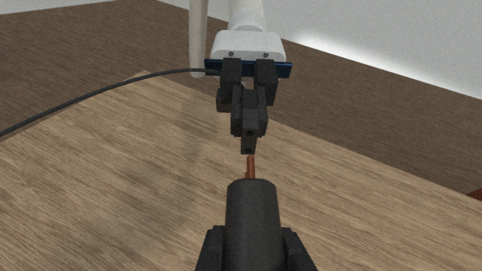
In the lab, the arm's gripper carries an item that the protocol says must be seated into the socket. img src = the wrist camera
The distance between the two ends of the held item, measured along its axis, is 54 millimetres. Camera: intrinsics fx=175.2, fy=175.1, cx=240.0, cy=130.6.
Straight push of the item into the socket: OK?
Yes. It's lined up and straight, so guide it straight in.

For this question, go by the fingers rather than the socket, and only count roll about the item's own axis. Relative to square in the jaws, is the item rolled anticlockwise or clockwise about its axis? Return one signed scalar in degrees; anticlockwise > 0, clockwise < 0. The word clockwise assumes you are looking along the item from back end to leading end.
0.0
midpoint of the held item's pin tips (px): (249, 165)
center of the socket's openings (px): (248, 142)
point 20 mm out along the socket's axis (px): (249, 169)
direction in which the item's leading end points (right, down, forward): [0.01, -0.75, 0.66]
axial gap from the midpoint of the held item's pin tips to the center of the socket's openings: 17.0 mm
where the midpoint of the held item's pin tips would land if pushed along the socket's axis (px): (248, 142)
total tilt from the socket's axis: 0.5 deg
